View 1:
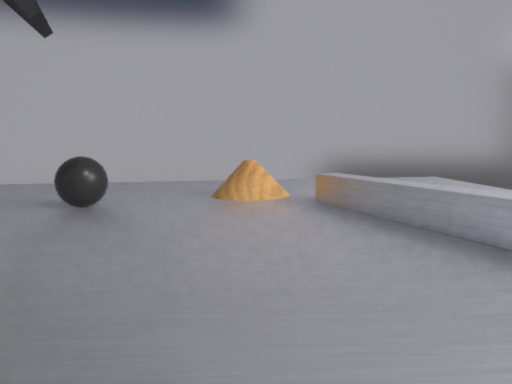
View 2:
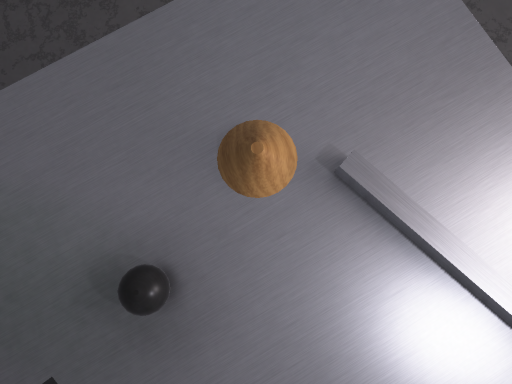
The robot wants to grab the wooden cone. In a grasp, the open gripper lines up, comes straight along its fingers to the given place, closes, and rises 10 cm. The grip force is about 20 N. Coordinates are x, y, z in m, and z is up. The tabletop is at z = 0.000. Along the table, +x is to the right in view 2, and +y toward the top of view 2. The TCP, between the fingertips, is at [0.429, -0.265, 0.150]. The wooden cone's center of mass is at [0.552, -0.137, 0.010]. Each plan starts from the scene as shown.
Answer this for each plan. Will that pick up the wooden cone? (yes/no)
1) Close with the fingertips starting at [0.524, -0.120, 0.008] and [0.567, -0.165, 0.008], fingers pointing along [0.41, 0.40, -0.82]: no
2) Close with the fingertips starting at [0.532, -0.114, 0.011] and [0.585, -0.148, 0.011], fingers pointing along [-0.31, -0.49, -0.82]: no
